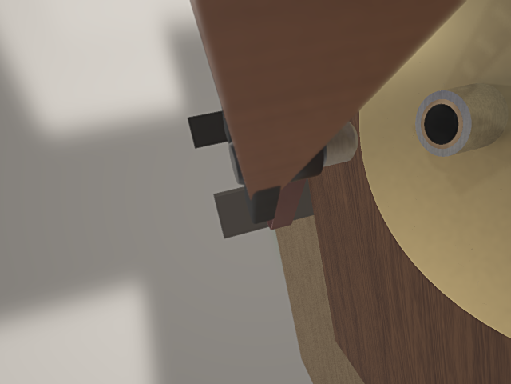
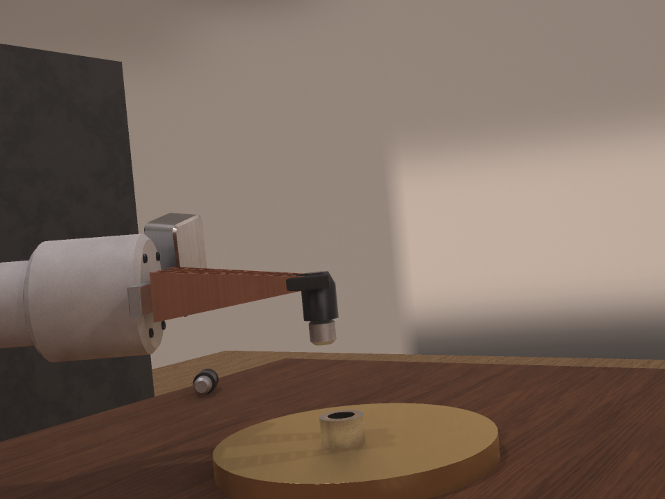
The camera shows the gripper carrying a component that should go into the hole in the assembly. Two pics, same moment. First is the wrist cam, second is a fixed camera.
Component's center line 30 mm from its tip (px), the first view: [263, 157]
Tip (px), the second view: [323, 343]
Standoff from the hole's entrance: 40.2 mm
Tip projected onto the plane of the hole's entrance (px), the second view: [330, 416]
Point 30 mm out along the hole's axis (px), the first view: [368, 141]
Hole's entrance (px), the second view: [341, 415]
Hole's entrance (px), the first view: [440, 124]
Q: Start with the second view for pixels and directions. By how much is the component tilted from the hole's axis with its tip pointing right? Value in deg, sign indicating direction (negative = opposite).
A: 0.0
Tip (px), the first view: [349, 138]
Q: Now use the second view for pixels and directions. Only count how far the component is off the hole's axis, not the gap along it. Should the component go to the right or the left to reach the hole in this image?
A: The right
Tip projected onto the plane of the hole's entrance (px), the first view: [452, 115]
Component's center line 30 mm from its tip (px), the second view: [318, 289]
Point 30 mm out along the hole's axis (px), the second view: [336, 361]
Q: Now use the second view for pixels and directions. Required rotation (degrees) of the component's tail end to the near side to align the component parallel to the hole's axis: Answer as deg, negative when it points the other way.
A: 0.0
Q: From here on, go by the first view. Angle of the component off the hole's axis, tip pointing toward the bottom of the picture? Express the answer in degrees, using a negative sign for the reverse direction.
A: 0.0
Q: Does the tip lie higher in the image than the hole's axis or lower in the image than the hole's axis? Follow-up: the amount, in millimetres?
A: Higher, 2.4 mm
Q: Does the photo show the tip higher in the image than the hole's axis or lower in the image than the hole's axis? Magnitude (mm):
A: Higher, 2.4 mm
